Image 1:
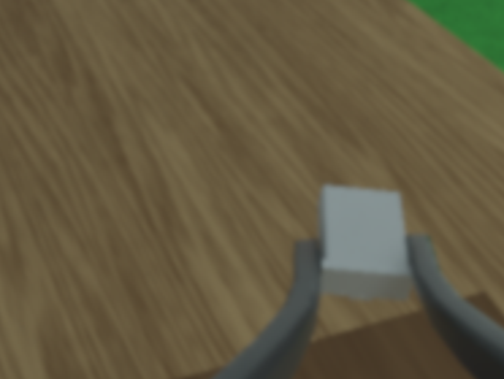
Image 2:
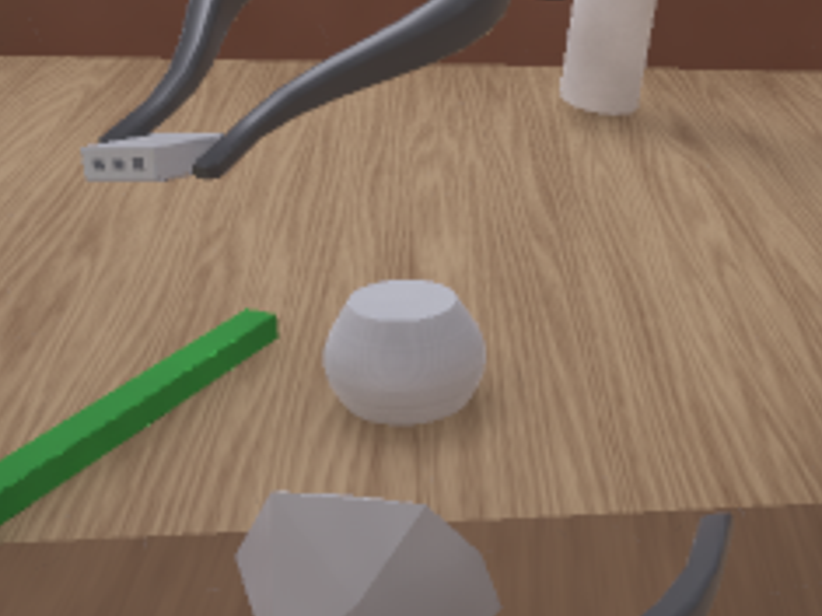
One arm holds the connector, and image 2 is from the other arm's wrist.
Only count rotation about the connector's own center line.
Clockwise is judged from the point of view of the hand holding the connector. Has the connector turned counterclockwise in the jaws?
No
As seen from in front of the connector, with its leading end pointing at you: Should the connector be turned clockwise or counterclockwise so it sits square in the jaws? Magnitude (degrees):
Clockwise, 12 degrees
